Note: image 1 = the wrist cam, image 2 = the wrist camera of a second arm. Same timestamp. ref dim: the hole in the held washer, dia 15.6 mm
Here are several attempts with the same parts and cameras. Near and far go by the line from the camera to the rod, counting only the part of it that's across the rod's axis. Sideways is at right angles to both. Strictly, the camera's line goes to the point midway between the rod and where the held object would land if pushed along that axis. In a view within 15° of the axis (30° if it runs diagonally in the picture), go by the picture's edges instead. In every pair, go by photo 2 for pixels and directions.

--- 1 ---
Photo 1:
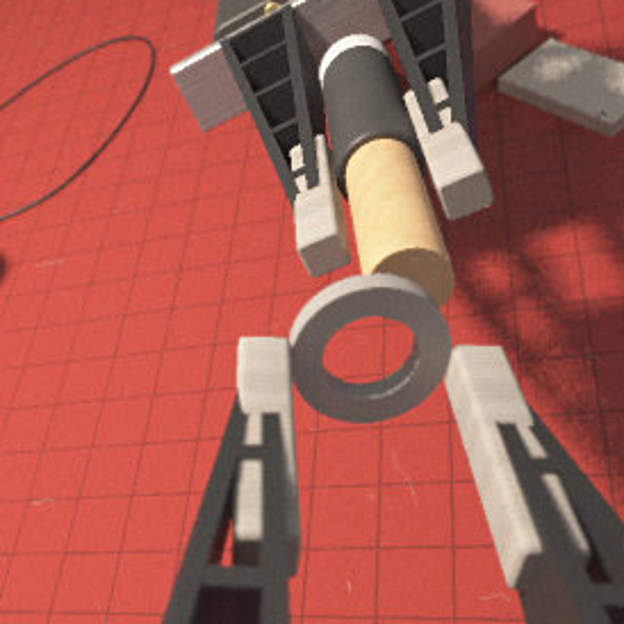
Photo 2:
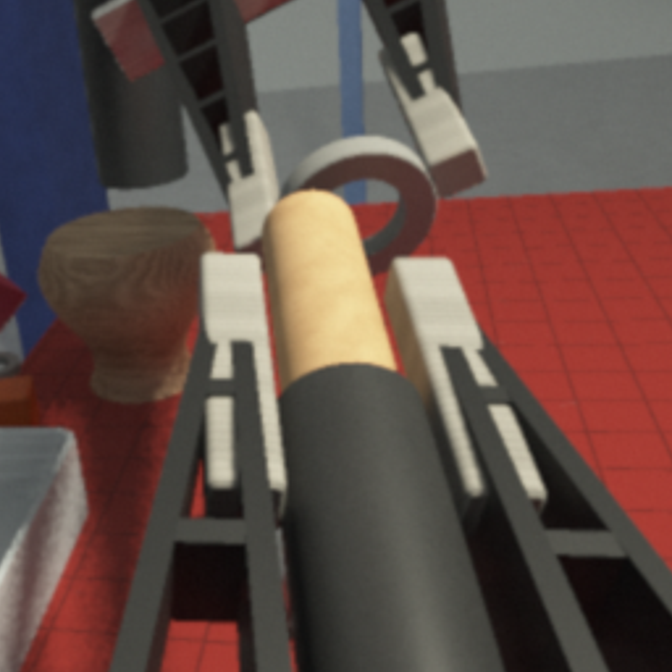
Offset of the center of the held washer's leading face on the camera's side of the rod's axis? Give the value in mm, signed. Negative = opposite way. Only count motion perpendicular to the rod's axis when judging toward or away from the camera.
-5
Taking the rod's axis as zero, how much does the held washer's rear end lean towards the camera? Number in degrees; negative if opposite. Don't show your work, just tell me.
5
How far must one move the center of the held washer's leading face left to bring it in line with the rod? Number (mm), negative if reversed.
8
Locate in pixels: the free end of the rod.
[307, 231]
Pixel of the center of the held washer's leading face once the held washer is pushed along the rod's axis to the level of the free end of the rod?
[365, 245]
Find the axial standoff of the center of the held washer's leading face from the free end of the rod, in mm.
8

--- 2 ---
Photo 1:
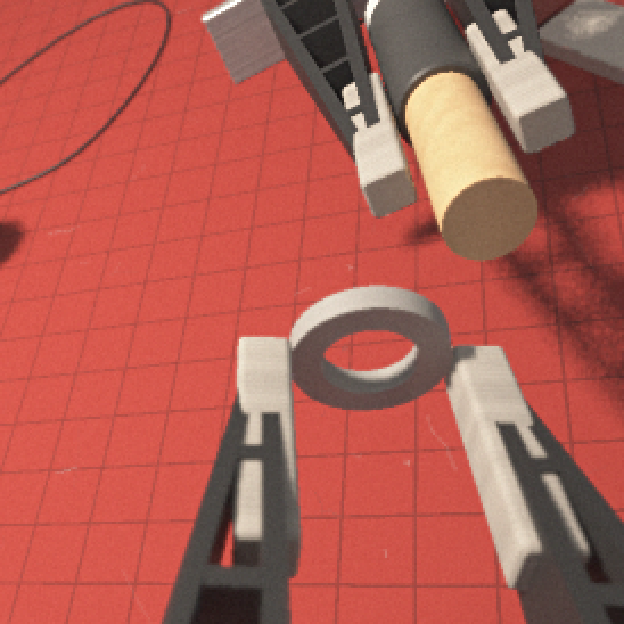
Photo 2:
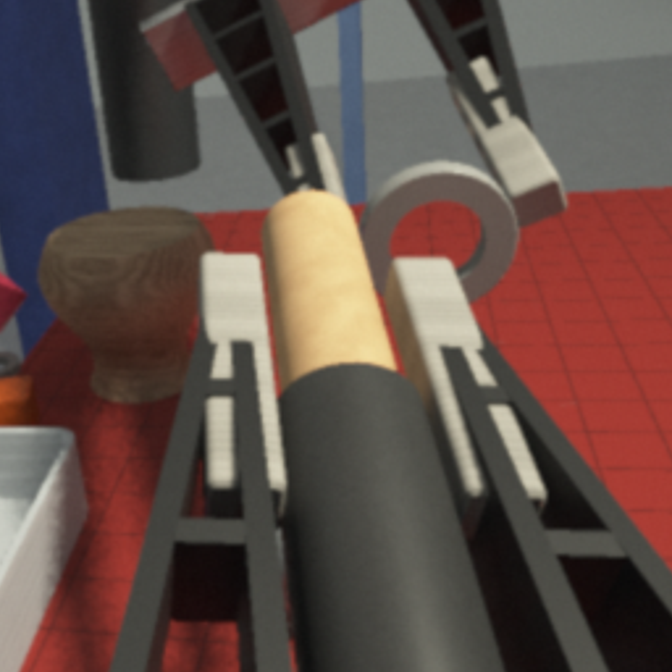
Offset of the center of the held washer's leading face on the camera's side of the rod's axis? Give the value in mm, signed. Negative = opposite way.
-16
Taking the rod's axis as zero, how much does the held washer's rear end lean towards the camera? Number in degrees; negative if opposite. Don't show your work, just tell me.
-11
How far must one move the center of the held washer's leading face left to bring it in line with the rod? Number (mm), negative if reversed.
19
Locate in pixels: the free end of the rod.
[307, 231]
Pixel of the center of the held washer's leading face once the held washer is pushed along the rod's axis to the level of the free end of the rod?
[449, 274]
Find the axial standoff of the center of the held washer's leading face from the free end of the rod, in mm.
9

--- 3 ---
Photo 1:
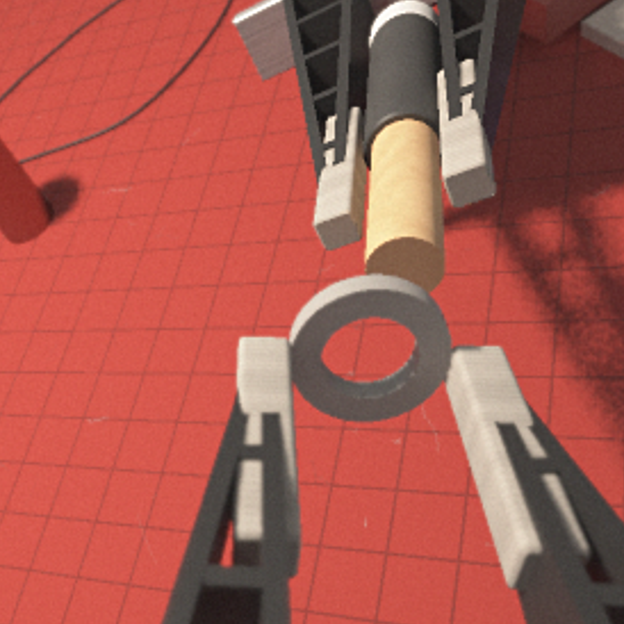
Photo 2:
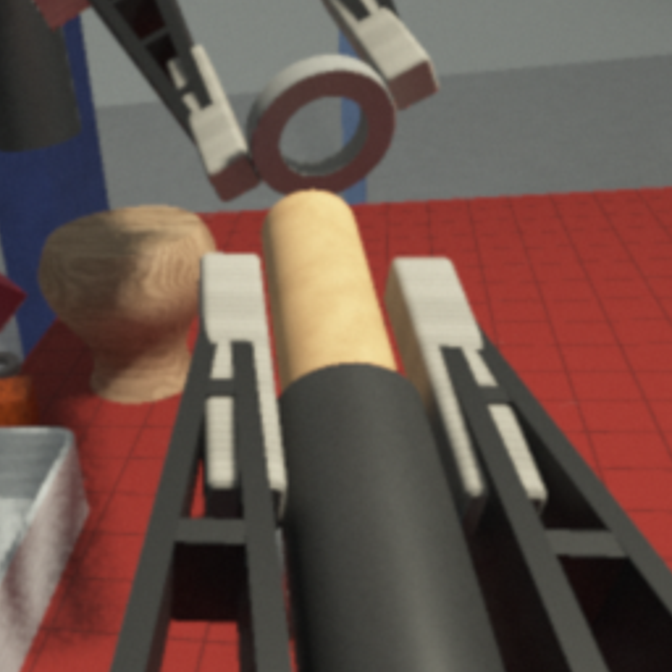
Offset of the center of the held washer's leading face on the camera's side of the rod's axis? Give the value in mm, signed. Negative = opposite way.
3
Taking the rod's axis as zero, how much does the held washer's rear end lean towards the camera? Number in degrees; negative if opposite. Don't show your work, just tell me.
8
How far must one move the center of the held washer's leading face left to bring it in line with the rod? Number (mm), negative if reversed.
6
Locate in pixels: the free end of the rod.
[307, 231]
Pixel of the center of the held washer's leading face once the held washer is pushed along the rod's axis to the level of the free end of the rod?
[342, 205]
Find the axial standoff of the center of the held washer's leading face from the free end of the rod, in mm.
23

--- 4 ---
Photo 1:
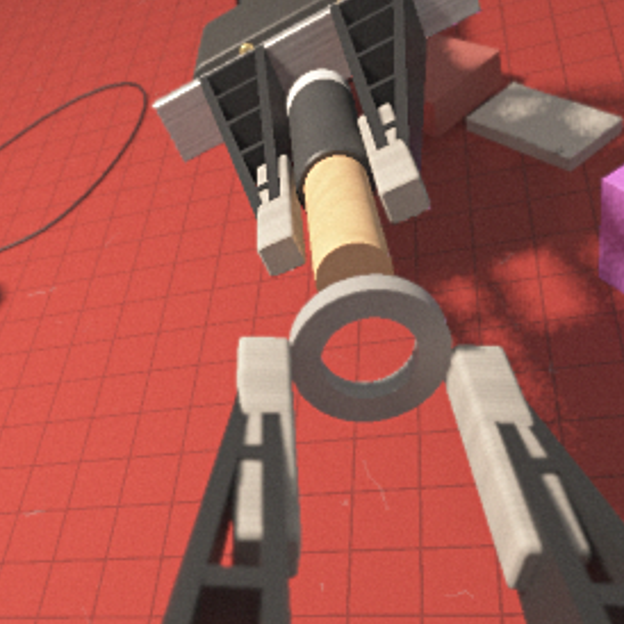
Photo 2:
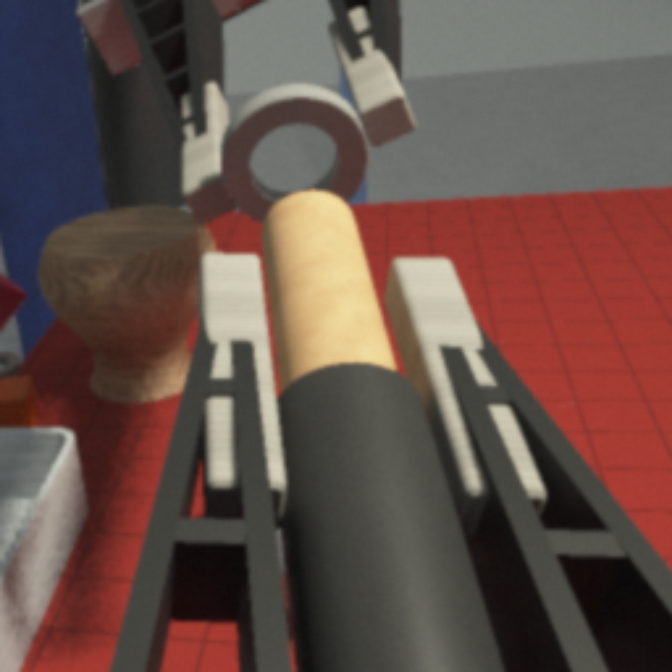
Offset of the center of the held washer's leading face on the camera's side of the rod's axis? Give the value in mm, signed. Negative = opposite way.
0
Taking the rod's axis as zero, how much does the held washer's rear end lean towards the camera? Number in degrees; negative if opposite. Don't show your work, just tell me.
0
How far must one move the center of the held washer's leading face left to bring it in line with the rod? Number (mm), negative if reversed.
0
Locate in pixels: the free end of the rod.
[307, 231]
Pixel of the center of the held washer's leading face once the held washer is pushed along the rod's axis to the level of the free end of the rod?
[307, 231]
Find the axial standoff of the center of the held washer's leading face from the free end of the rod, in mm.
22

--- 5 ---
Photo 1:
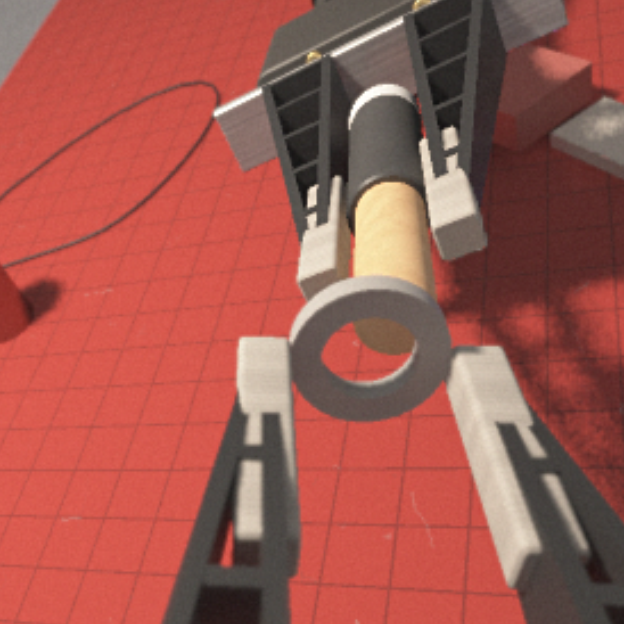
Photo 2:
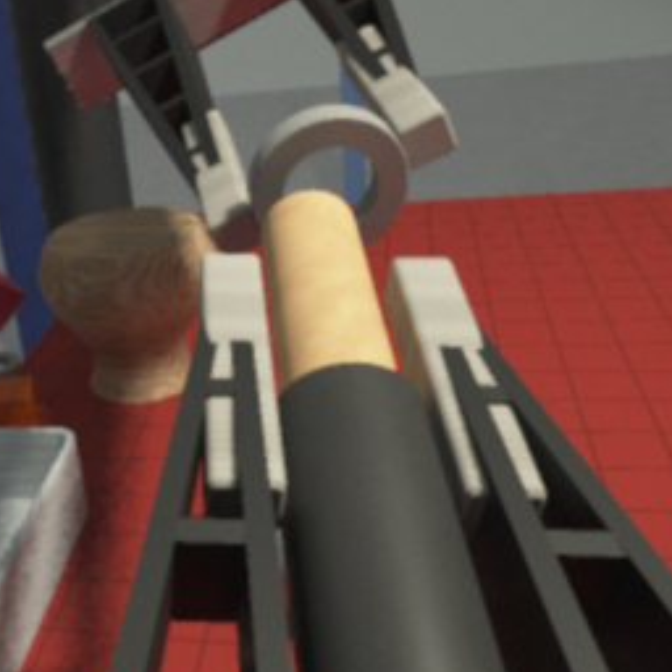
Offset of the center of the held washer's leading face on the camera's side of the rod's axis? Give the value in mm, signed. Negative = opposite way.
1
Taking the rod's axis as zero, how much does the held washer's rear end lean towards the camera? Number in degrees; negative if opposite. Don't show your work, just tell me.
-1
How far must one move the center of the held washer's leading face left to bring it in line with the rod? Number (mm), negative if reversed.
5
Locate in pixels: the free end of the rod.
[307, 231]
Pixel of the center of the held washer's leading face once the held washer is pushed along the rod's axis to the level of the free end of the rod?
[337, 218]
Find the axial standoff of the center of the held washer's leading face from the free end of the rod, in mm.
8
